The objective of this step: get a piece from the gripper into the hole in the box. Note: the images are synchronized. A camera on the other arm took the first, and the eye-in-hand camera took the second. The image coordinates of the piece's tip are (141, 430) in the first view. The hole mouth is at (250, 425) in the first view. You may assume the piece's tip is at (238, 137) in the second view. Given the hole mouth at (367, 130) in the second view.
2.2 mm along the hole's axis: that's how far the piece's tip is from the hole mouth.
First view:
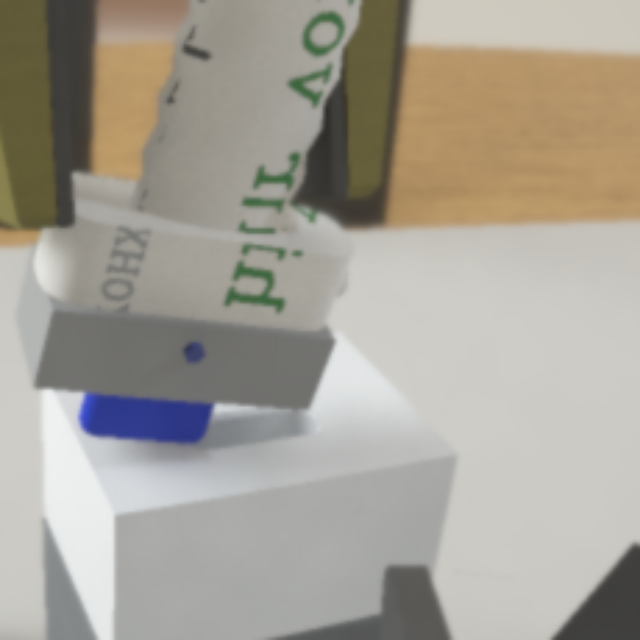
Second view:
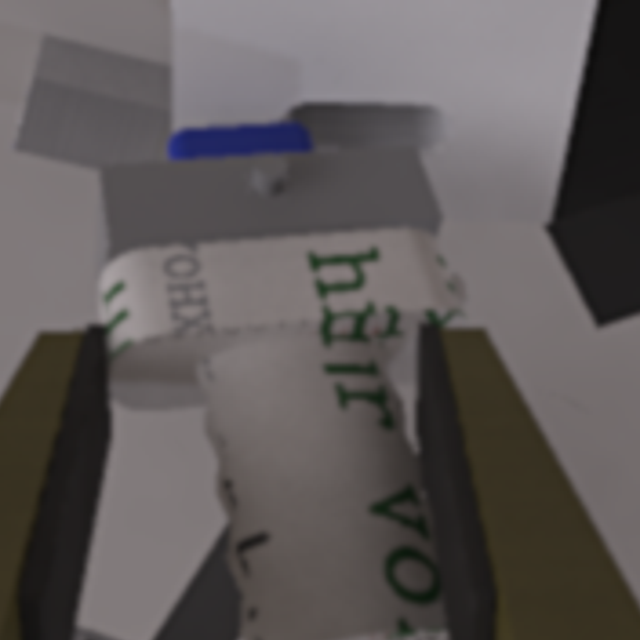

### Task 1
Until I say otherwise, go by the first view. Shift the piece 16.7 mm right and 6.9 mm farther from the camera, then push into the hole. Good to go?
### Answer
No. Tilt the piece's tail end 12.9° left, pivoting on its leading end. Twist it 4.0° counterclockwise, as seen from its tail end. Then make that move, and guide it straight in.
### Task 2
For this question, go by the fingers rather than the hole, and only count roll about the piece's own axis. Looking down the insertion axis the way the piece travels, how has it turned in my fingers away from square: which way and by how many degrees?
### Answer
Clockwise, 7.2 degrees
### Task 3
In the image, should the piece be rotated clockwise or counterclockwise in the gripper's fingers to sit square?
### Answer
counterclockwise
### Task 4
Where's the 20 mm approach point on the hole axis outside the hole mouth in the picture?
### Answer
(260, 311)
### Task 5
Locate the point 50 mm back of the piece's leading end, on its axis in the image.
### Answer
(236, 126)
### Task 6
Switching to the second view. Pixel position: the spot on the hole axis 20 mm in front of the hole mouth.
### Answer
(376, 229)
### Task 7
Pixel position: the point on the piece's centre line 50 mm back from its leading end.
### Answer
(316, 460)
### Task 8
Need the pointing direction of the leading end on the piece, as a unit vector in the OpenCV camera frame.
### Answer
[-0.19, -0.64, 0.74]
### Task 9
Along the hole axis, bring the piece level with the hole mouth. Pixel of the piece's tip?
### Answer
(238, 127)
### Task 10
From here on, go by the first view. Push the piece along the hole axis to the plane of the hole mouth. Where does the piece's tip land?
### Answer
(140, 442)
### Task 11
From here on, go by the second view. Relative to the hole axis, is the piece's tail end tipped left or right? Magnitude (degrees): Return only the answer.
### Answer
Right, 10.8°
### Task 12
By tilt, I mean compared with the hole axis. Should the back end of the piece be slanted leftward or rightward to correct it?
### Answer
It should be slanted leftward.
